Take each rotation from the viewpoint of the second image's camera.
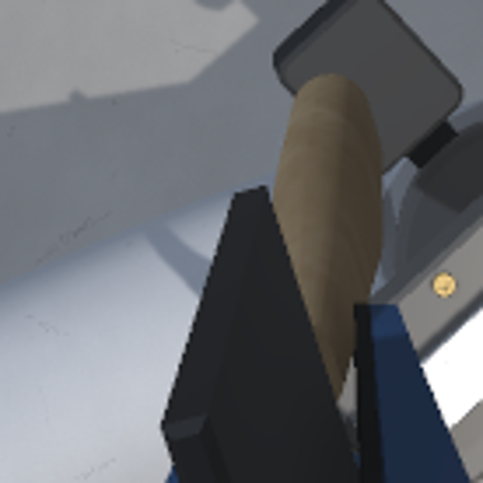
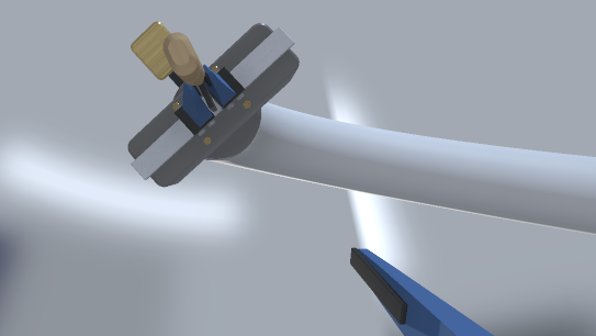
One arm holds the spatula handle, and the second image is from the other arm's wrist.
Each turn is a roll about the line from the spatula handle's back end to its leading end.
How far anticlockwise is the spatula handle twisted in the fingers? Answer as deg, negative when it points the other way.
-17
